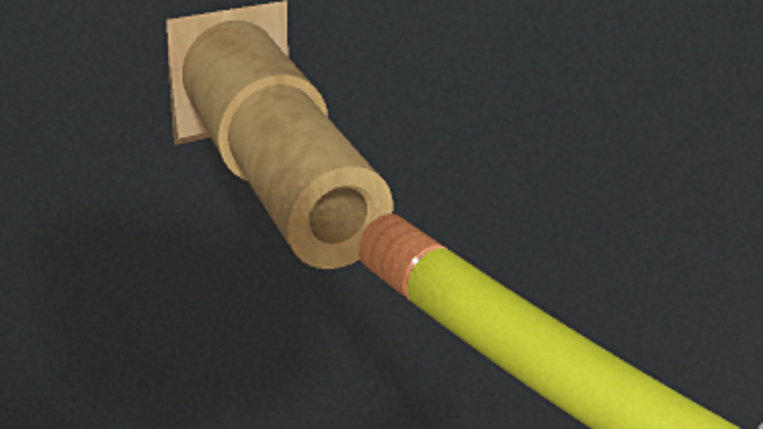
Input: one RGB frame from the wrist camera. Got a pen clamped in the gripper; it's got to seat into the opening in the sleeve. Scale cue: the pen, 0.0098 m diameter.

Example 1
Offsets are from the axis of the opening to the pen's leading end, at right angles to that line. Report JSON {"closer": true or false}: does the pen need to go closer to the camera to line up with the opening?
{"closer": false}
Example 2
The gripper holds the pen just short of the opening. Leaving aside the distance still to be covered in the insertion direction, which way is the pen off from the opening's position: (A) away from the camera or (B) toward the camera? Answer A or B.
B
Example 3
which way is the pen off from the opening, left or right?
right
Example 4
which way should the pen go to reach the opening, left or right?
left
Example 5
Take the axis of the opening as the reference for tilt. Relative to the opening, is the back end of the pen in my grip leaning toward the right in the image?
Yes
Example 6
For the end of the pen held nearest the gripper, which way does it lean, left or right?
right
